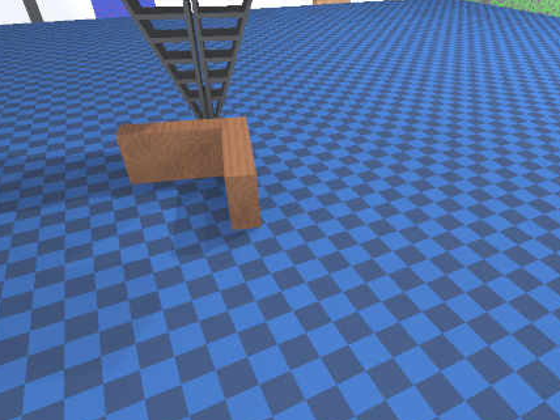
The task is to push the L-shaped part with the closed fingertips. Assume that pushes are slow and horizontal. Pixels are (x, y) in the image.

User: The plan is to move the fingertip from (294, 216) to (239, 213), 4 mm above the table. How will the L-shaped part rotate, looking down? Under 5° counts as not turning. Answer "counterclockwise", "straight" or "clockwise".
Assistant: clockwise
